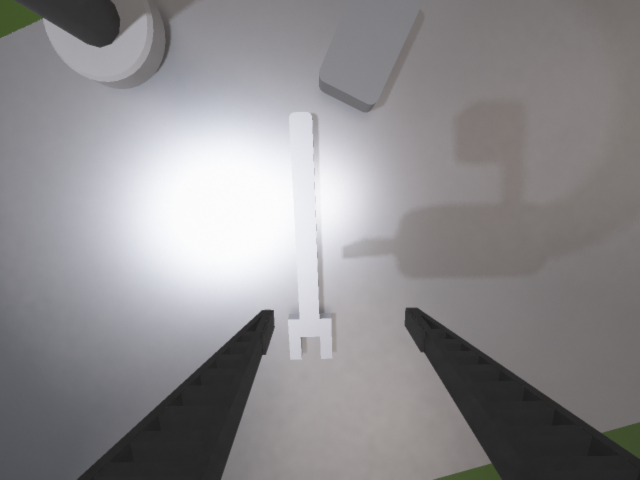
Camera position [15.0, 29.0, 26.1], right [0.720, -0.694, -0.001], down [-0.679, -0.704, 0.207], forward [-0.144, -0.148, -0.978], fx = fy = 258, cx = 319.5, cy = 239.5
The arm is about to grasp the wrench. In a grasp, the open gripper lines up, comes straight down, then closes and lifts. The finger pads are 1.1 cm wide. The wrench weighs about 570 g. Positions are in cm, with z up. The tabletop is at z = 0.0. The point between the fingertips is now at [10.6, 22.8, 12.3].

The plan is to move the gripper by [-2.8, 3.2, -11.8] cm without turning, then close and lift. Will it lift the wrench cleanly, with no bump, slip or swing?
Yes

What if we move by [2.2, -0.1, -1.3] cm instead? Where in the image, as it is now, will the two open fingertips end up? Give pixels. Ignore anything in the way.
[302, 286] and [425, 284]

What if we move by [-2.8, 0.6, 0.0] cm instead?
[234, 341] and [361, 339]

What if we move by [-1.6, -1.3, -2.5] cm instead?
[278, 326] and [387, 325]
